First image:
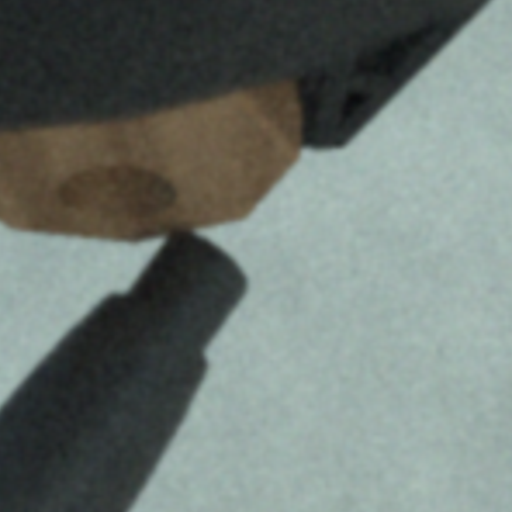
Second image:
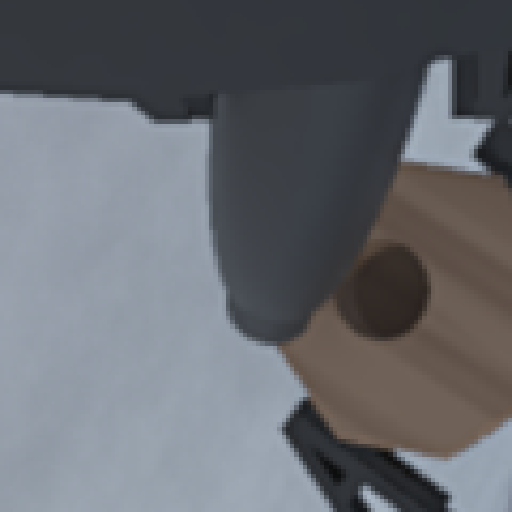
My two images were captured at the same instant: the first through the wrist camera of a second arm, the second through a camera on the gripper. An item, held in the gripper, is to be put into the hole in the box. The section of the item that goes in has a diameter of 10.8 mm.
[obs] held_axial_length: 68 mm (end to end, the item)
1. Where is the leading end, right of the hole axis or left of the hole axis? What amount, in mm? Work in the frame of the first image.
10 mm right
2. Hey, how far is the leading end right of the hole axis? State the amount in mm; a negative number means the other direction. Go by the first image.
10
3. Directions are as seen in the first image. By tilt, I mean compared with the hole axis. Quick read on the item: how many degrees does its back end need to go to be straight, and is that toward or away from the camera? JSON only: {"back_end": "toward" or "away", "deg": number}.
{"back_end": "away", "deg": 3.2}
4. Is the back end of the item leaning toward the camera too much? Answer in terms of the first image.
Yes
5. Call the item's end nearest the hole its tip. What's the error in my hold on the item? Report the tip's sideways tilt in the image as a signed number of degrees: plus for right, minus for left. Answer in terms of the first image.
34.8°
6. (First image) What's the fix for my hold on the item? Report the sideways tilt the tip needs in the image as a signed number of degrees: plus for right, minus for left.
-34.8°
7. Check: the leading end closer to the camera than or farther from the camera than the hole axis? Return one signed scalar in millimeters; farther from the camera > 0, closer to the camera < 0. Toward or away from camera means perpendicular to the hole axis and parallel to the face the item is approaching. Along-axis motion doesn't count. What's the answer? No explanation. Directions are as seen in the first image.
9
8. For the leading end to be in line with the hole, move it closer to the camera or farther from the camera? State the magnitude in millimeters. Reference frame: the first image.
9 mm closer
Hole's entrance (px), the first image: [117, 193]
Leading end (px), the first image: [209, 261]
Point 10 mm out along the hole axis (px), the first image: [117, 287]
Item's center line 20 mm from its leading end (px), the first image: [105, 404]
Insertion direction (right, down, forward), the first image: [0.00, -0.99, 0.13]
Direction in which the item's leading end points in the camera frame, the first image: [0.57, -0.81, 0.15]
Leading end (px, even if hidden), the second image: [269, 306]
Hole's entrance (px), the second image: [381, 290]
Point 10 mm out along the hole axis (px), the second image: [360, 287]
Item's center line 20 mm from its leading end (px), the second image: [287, 224]
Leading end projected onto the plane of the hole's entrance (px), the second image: [278, 307]
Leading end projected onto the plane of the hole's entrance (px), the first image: [209, 229]
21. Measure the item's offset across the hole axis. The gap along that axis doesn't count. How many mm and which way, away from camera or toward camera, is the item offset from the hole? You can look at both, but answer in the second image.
13 mm away from the camera.
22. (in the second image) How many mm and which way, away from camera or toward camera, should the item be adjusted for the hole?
13 mm toward the camera.
